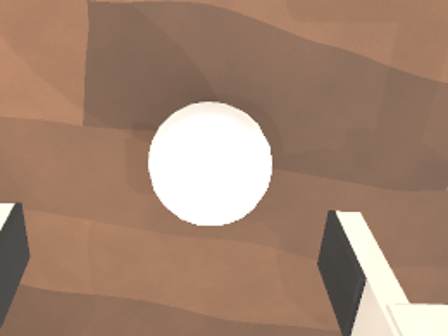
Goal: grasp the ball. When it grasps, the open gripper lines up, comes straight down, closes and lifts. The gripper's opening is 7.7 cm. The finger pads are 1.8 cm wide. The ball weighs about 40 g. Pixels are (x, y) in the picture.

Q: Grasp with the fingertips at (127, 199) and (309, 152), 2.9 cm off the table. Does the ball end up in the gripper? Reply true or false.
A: true
